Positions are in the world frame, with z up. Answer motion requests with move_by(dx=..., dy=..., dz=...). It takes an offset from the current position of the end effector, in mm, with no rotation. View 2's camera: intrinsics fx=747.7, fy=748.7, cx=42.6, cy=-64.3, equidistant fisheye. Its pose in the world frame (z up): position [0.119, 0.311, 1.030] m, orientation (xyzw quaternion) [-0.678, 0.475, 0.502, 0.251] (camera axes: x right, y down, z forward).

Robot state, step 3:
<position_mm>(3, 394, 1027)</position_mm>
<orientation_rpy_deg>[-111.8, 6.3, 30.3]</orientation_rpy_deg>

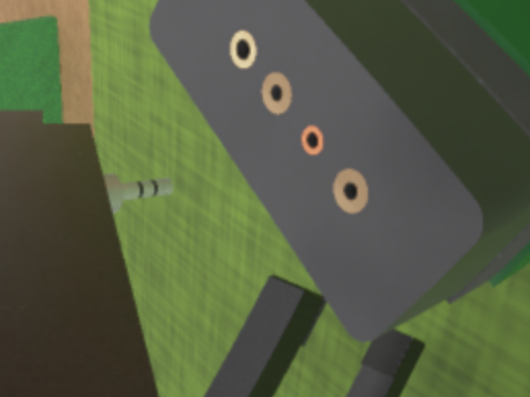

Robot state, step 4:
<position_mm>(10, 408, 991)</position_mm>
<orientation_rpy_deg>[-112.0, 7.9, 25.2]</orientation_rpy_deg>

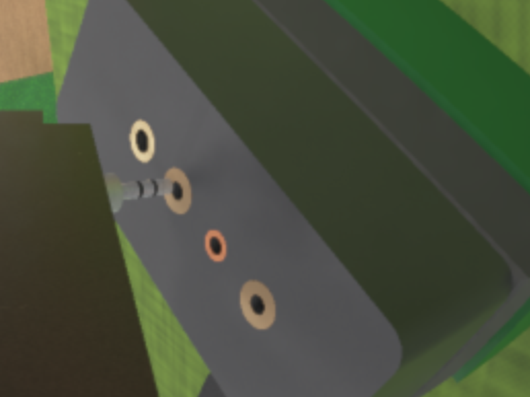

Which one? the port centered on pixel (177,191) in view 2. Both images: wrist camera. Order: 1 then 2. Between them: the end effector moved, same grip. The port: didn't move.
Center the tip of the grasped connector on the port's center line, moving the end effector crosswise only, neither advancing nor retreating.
move_by(dx=0, dy=-2, dz=0)
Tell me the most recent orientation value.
[-112.0, 7.9, 25.2]
